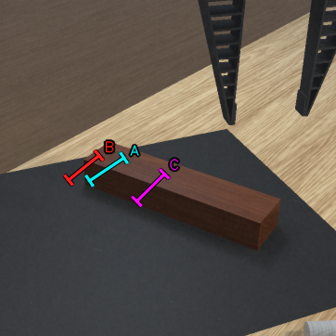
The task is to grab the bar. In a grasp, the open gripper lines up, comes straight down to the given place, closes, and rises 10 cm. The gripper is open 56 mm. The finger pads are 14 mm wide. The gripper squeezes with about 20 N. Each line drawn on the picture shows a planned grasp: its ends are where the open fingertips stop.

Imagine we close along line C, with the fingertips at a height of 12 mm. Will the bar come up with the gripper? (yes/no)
yes
